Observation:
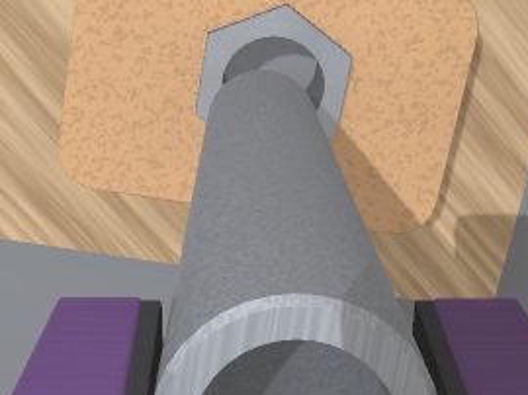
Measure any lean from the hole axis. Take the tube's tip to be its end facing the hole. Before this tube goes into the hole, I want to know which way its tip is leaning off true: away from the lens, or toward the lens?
Away from the lens
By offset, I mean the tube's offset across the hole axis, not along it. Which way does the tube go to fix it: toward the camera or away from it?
Toward the camera, 3.1 mm.
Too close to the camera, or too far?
Too far.
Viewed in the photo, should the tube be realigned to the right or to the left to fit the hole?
Right
